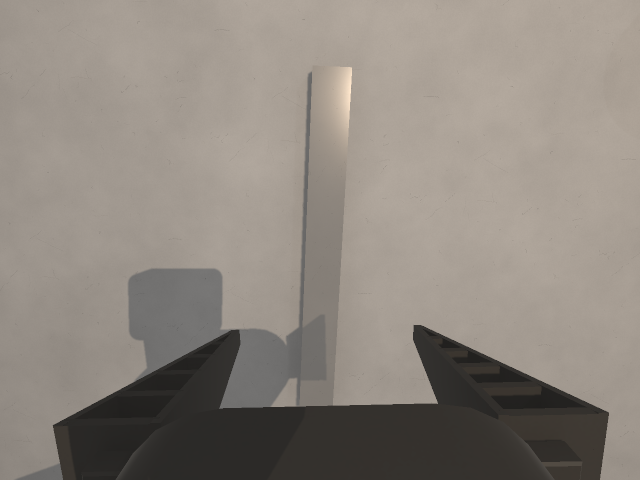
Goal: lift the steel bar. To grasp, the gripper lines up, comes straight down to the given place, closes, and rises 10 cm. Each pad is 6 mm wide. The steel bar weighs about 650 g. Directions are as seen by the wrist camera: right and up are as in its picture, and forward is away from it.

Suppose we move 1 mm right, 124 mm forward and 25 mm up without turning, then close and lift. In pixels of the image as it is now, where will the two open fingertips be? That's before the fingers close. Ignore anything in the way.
[278, 255] and [369, 253]

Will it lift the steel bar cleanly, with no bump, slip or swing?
No
